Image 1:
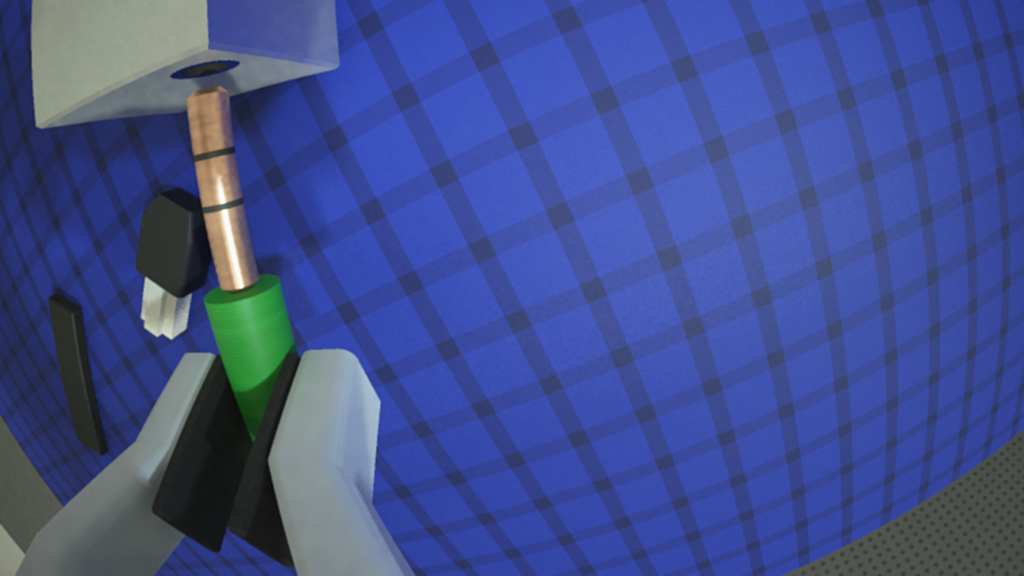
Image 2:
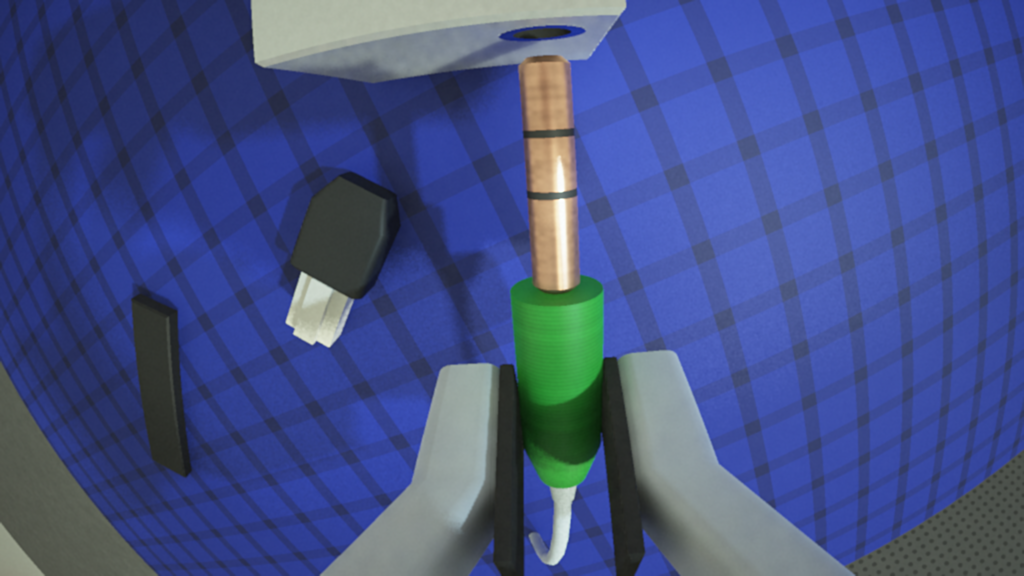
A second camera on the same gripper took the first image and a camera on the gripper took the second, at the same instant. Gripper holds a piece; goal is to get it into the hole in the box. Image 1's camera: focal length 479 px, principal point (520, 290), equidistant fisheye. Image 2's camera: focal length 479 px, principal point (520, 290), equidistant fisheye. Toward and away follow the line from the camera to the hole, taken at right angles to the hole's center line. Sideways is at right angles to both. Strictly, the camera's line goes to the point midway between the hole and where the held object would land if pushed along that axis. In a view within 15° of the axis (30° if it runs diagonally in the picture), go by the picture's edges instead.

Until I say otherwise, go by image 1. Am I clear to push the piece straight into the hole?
Yes. It's lined up and straight, so guide it straight in.
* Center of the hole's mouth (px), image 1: (205, 69)
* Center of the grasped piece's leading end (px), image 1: (206, 90)
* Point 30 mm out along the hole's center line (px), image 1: (237, 269)
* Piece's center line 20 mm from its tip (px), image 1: (226, 224)
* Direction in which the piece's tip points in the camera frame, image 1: [-0.07, -0.93, -0.36]
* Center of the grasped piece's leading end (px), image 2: (543, 57)
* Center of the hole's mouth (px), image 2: (542, 33)
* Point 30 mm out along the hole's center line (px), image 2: (559, 267)
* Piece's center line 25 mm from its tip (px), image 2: (555, 252)
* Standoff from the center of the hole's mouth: 3 mm
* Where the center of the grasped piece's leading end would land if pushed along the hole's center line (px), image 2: (541, 33)
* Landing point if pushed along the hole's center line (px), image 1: (204, 69)
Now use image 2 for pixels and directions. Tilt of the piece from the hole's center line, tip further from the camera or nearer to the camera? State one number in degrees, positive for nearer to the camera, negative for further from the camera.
0.8
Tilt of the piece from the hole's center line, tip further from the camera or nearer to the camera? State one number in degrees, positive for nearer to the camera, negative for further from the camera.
0.8
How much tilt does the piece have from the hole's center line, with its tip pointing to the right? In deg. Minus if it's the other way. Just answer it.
0.9
